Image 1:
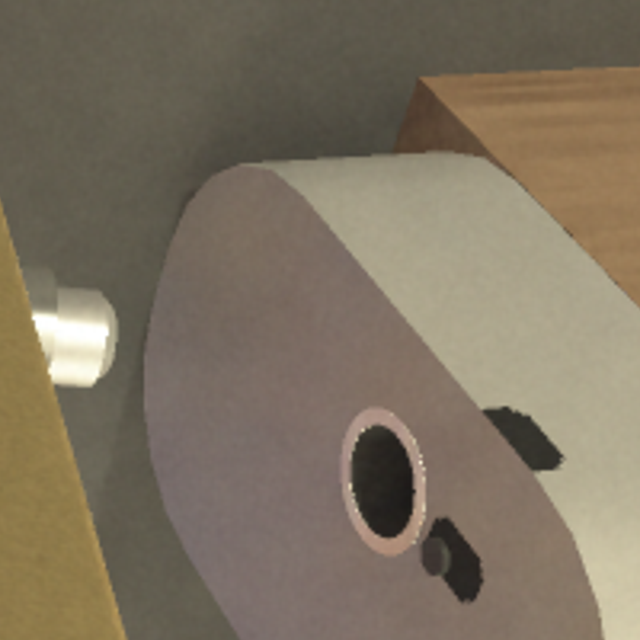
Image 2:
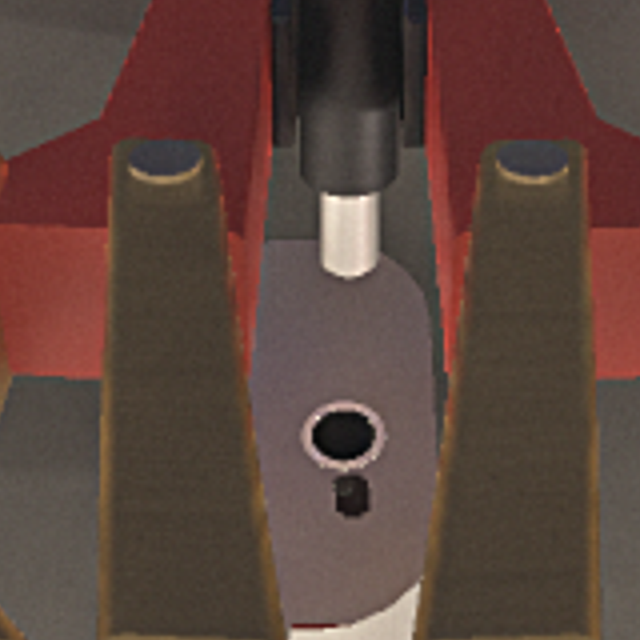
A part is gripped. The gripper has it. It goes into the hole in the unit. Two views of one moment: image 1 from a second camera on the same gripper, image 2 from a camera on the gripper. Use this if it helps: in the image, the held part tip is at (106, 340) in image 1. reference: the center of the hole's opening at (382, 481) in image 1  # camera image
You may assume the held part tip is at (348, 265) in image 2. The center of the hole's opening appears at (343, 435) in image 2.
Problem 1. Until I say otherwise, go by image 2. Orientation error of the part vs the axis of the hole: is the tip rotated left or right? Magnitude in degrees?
Left, 2°
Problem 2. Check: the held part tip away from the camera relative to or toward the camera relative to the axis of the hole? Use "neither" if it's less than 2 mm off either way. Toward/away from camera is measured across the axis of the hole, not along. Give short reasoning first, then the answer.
Image 2: tip at (348, 265), hole at (343, 435)
Image 1: tip at (106, 340), hole at (382, 481)
Let g be the gap along the axis, d the offset away from image 2's camera, and s the offset to the right in image 2
s ≈ 1.5 mm
In image 2 it looks 16.5 mm out along the axis: 0.55 g + 0.84 d - 0.01 s = 16.5
In image 1 it looks 13.8 mm out along the axis: 0.84 g + 0.4 d - 0.36 s = 13.8
Solving: g = 11.2 mm, d = 12.3 mm
Final answer: Away
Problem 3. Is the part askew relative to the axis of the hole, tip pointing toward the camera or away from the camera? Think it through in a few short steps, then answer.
If it were straight, the part would be seen about 40° from end-on
It's seen about 54° from end-on
Its rear end leans 54 - 40 = 14° away from the camera, so its tip points toward the camera
Final answer: Toward
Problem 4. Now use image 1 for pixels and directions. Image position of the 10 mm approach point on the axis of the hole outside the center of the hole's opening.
(215, 499)
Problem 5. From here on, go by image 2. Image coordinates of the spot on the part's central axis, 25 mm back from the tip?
(348, 37)
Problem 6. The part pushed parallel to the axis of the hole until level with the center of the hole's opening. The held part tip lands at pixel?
(352, 333)
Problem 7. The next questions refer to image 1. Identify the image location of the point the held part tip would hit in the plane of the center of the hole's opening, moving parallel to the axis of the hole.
(279, 325)
